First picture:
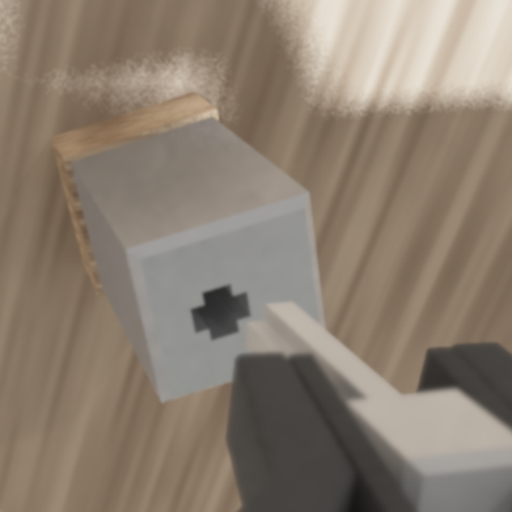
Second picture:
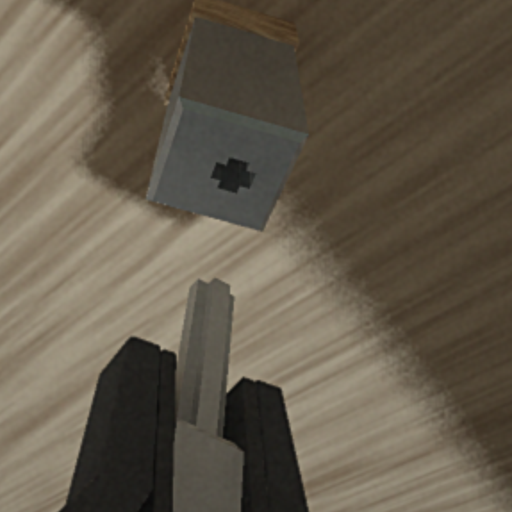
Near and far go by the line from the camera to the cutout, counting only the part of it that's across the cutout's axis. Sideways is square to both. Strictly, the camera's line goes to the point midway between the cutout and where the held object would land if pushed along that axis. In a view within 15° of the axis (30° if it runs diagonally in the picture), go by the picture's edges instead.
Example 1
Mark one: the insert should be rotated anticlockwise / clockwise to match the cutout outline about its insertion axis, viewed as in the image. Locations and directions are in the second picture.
anticlockwise
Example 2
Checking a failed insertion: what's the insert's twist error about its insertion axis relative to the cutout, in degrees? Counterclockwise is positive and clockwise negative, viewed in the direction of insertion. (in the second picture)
-14°
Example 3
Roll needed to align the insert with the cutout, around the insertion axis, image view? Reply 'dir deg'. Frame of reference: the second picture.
ccw 14
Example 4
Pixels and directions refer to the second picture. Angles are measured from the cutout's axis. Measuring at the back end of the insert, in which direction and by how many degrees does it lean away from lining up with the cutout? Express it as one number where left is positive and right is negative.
+3°
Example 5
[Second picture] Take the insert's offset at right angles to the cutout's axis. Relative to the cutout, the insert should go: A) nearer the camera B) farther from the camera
A
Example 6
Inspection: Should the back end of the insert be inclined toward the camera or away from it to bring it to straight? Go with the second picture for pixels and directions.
The back end should be inclined 3° toward the camera.
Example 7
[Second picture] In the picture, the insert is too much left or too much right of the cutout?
Too much left
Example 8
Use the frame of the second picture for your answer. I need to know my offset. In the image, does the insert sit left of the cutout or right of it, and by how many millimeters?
Left of it, 3 mm
